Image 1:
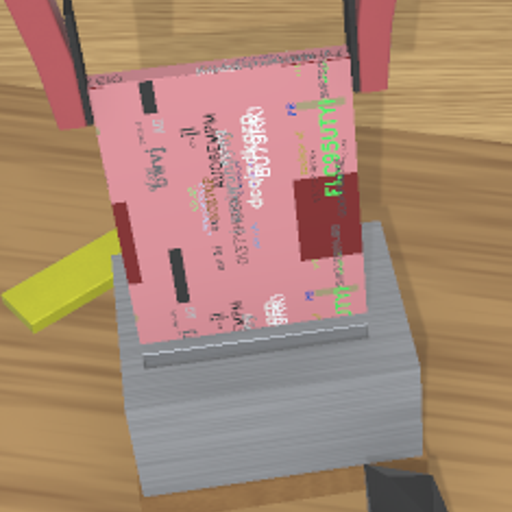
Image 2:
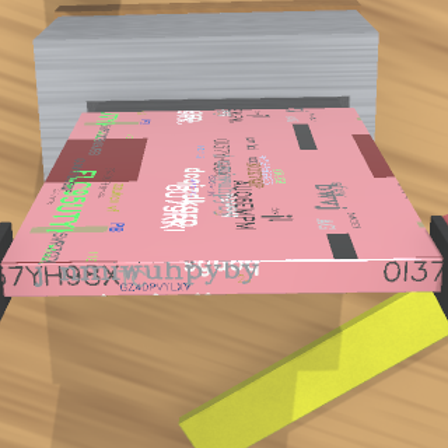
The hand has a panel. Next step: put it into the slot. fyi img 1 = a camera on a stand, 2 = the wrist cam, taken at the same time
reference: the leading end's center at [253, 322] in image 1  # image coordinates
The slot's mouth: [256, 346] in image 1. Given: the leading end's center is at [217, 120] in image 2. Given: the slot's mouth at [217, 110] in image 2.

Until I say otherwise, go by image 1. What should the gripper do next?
It's lined up and straight, so guide it straight in.
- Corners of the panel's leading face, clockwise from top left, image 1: [139, 332], [363, 300], [366, 313], [140, 344]
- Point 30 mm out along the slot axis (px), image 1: [246, 269]
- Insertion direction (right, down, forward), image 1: [0.01, 0.68, 0.73]
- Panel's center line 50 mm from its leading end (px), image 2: [218, 190]
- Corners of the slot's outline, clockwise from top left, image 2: [86, 101], [349, 96], [348, 120], [88, 124]
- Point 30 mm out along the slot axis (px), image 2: [217, 145]
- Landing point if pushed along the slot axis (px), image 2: [217, 110]
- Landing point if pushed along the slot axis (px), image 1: [256, 346]
